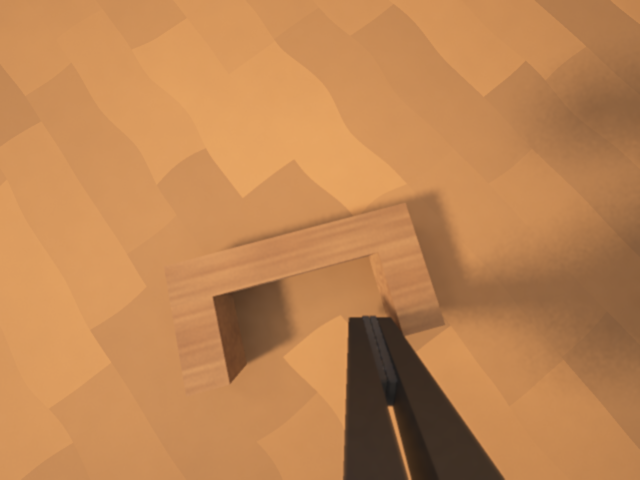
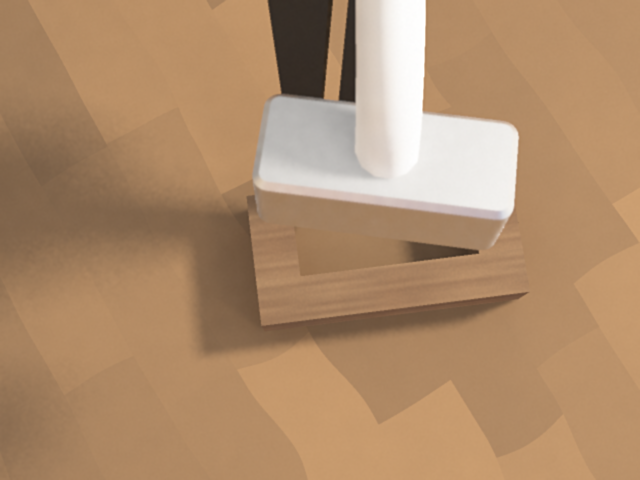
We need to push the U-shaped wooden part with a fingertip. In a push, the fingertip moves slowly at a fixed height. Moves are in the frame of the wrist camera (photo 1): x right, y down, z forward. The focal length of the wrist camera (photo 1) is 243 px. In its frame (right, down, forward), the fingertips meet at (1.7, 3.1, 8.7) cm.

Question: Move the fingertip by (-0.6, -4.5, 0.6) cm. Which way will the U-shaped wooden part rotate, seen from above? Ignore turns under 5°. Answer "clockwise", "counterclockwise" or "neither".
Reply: counterclockwise
